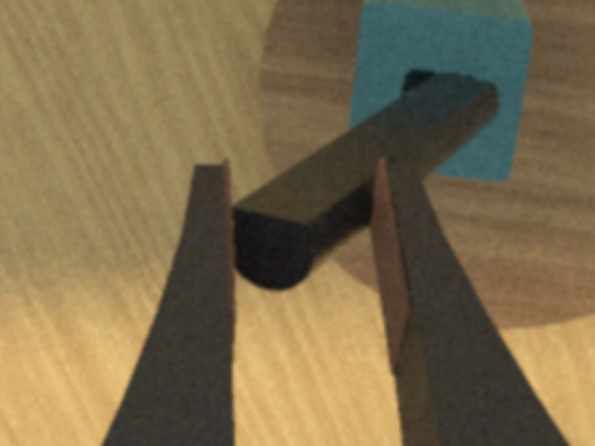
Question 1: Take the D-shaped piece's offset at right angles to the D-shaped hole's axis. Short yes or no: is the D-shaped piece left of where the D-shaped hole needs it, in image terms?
No
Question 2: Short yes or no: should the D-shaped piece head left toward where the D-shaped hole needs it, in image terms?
Yes
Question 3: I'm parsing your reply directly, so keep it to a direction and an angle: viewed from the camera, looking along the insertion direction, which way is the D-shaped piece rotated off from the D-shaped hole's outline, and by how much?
counterclockwise 3°
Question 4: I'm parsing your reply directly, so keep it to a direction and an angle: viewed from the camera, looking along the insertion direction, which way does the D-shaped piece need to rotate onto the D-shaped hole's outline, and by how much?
clockwise 3°
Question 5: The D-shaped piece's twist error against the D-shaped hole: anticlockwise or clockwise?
The twist error is anticlockwise.
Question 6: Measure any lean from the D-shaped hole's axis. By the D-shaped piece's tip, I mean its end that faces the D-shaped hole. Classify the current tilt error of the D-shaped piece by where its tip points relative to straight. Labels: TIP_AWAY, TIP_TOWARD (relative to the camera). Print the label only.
TIP_AWAY
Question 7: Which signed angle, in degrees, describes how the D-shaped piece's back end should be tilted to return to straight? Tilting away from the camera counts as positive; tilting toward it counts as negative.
+4°
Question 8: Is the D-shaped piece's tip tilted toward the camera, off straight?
No.
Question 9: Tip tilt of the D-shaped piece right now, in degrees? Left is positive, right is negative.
-20°
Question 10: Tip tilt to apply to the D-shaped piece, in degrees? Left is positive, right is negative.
+20°
